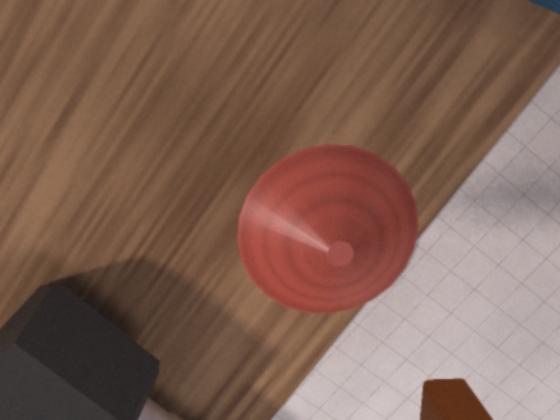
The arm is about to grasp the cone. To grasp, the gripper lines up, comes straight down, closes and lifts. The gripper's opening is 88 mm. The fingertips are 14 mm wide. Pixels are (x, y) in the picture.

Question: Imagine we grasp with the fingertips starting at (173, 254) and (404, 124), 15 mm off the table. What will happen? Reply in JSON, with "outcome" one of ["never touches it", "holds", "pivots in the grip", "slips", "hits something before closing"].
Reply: {"outcome": "never touches it"}
